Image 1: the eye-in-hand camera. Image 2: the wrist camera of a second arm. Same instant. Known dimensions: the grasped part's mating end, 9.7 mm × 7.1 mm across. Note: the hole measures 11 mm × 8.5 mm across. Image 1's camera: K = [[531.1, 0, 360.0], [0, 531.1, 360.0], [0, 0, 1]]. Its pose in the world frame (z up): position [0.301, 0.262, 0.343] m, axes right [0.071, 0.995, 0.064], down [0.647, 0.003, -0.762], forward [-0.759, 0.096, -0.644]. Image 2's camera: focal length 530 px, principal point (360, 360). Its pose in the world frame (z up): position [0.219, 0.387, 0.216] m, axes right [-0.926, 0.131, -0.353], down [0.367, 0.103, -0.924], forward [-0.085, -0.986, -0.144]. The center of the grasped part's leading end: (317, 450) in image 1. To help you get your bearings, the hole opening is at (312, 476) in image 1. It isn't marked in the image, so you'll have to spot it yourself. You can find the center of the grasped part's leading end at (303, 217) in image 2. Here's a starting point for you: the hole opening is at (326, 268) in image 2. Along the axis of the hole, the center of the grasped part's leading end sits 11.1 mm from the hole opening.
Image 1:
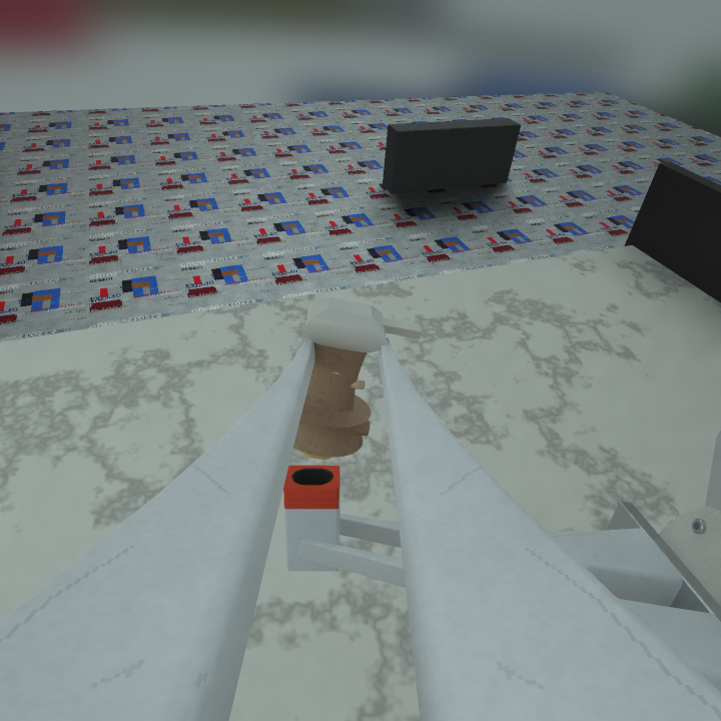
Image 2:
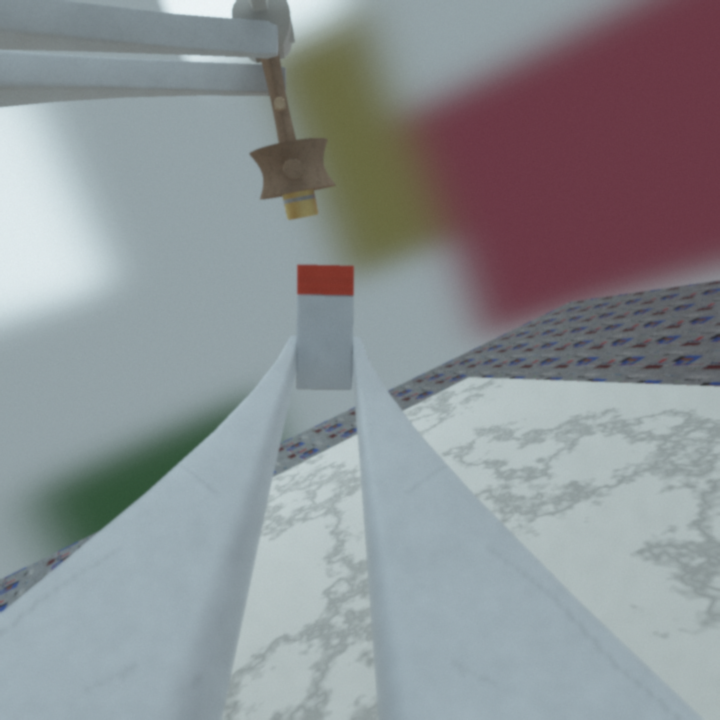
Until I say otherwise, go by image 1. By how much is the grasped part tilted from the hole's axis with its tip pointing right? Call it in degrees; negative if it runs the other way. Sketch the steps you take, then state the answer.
Tip at (317, 450)
30 mm back along its center line: (339, 354)
If it were straight, that would be at (315, 341)
The difference has a component of 22.9 px right
At about 4.13 px/mm, that's 22.9 / 4.13 = 5.5 mm
Its tail end leans asin(5.5 / 30) = 11° that way, so its tip points left
=> -11

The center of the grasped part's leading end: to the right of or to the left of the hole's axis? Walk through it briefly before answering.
Tip at (317, 450), hole at (312, 476)
Gap along the axis ≈ 11.1 mm
Pushed straight in, it lands at (318, 486)
Its miss has a component of 5.3 px right
Scale that way ≈ 3.63 px/mm
Offset = 5.3 / 3.63 = 1.5 mm
=> Right

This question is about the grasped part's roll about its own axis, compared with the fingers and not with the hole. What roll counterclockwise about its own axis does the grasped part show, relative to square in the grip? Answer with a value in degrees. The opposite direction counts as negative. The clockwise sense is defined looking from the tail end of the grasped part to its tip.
1

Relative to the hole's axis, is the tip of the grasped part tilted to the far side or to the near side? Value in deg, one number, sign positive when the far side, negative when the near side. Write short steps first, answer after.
If it were straight, the grasped part would be seen about 62° from end-on
It's seen about 50° from end-on
Its tail end leans 62 - 50 = 12° to the near side, so its tip points to the far side
=> 12

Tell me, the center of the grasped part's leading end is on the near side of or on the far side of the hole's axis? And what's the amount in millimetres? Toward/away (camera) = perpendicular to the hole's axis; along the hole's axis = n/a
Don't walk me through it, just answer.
Near side, 5.5 mm

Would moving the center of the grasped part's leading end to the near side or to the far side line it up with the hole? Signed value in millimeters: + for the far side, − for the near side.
5.5
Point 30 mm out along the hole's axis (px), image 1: (310, 376)
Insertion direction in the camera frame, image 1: [-0.01, 0.95, 0.31]
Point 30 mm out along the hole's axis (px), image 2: (328, 134)
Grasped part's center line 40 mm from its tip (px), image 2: (261, 17)
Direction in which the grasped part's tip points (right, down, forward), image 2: [0.18, 0.94, 0.29]
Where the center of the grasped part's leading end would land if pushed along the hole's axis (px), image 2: (302, 266)

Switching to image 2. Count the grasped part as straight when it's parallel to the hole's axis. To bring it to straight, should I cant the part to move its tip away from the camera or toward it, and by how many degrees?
Tip toward the camera, 11°
